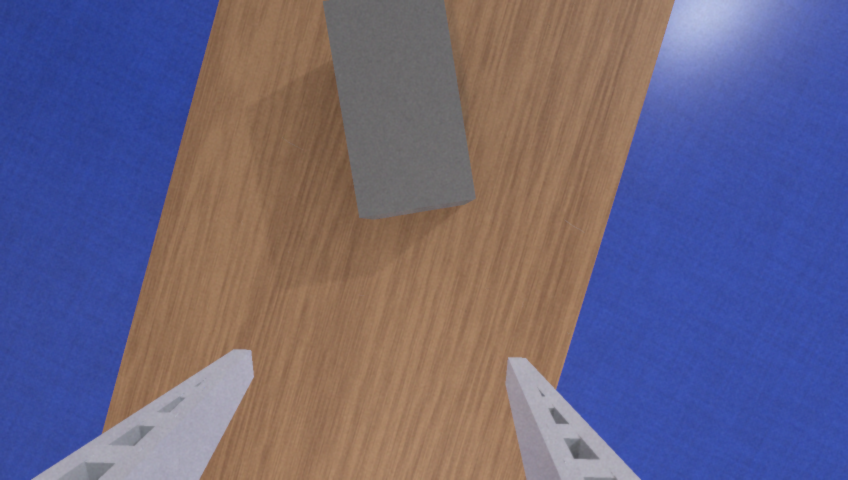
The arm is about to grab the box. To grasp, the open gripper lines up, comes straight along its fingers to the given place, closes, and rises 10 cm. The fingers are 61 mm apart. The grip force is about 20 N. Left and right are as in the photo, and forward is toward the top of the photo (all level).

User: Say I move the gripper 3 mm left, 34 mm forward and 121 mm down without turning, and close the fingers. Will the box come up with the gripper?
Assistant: No

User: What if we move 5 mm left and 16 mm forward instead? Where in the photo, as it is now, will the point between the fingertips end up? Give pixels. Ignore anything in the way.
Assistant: (360, 302)

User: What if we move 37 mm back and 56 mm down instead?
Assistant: (395, 415)

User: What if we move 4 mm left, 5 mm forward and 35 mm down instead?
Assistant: (377, 317)

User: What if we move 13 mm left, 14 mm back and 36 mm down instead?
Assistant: (350, 373)

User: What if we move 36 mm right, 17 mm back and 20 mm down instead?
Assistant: (512, 401)

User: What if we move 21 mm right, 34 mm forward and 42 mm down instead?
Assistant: (454, 224)

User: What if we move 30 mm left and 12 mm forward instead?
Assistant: (255, 315)

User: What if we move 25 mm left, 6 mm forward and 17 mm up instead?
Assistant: (246, 366)
